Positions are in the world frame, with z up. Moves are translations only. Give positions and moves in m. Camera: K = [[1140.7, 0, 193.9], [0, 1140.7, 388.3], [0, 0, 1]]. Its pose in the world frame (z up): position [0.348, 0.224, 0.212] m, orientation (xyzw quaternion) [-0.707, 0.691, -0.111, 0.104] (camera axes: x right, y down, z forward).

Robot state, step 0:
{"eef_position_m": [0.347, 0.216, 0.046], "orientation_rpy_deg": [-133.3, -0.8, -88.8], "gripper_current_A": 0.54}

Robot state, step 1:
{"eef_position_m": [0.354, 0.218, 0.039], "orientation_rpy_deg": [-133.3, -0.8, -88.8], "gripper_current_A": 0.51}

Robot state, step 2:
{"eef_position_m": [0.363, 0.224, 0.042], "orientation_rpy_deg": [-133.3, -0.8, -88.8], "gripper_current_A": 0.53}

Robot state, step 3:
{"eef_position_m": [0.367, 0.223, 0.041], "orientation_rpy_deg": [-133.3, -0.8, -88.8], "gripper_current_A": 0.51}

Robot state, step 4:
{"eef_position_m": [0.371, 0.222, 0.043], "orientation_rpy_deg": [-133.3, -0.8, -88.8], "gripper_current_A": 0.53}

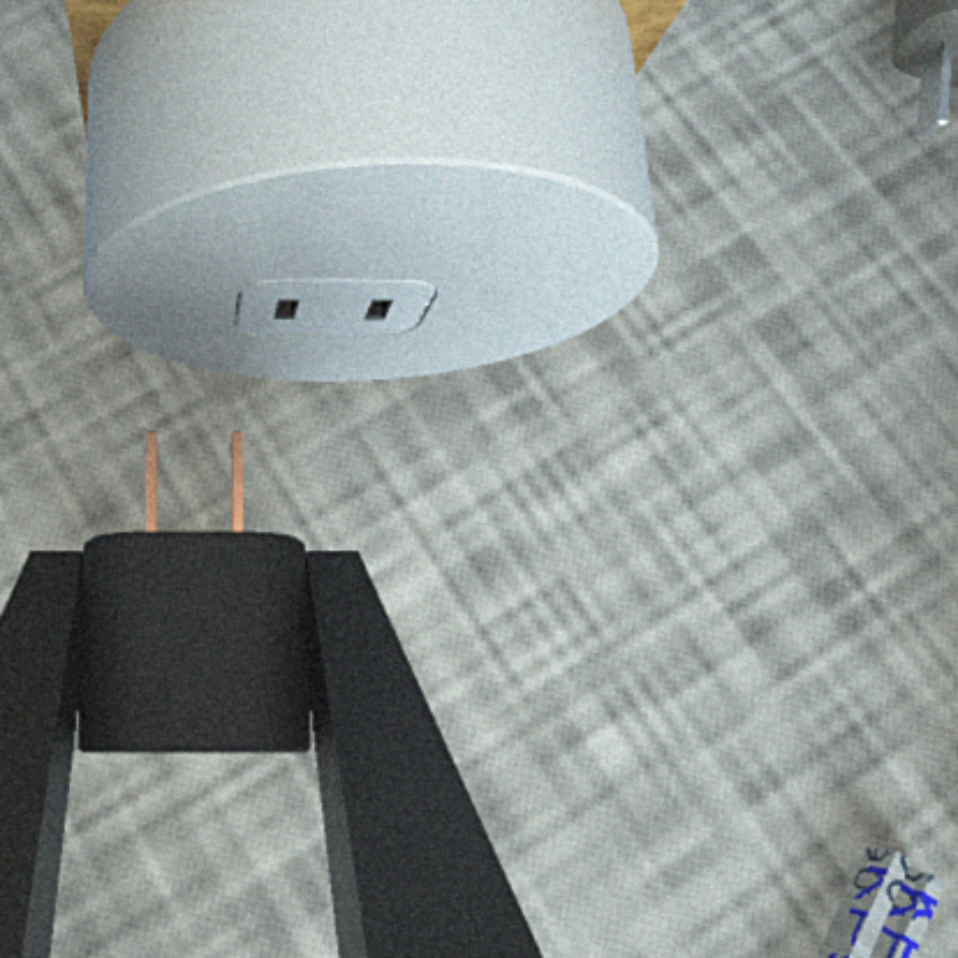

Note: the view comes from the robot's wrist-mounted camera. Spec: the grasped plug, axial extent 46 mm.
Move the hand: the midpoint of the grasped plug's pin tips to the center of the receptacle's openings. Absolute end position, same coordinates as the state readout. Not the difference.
[0.384, 0.204, 0.064]
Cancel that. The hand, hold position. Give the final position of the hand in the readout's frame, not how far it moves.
[0.371, 0.222, 0.043]
